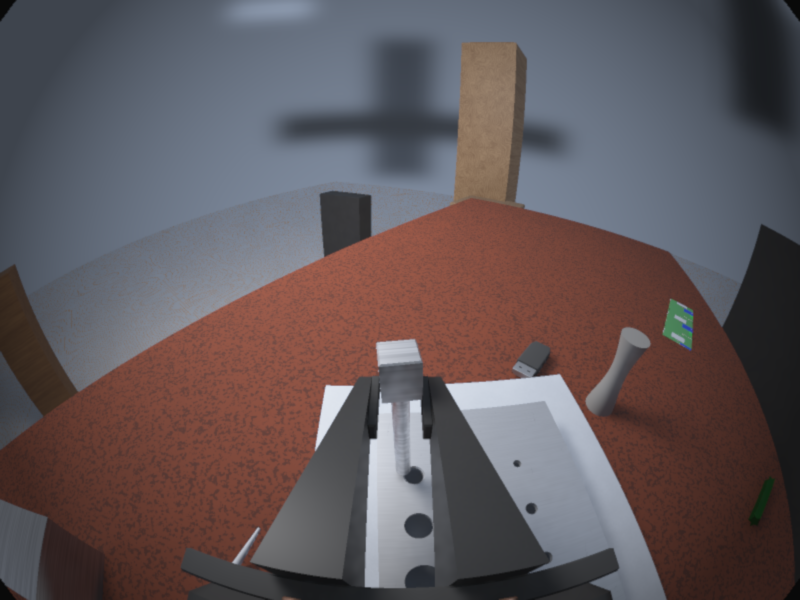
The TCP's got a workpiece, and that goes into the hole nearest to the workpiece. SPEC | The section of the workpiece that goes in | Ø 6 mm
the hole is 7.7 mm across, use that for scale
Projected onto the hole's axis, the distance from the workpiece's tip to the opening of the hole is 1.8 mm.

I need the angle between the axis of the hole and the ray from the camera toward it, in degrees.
27°

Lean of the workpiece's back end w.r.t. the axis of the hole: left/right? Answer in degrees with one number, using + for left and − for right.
4

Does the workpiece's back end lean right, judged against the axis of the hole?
no

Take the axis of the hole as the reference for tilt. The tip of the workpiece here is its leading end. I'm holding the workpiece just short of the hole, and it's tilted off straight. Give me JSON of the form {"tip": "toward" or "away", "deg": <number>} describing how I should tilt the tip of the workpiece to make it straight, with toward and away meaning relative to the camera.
{"tip": "away", "deg": 5}

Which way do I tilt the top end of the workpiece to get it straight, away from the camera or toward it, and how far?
Toward the camera, 5 degrees

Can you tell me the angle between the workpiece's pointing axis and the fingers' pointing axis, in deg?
95°

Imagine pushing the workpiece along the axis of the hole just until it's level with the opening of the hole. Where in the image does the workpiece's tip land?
(403, 471)

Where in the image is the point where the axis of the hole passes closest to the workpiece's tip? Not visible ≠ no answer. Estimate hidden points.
(414, 473)

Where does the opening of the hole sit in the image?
(414, 475)

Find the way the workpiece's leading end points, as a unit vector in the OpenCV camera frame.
[0.03, 0.91, 0.42]

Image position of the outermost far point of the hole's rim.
(414, 467)

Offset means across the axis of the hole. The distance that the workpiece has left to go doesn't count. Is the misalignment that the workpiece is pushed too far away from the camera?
Yes

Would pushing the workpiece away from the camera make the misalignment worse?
Yes

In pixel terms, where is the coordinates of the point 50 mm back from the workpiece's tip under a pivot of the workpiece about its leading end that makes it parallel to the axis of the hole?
(408, 388)

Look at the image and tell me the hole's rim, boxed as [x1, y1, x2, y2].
[404, 467, 423, 483]

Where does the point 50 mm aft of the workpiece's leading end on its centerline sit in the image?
(399, 376)
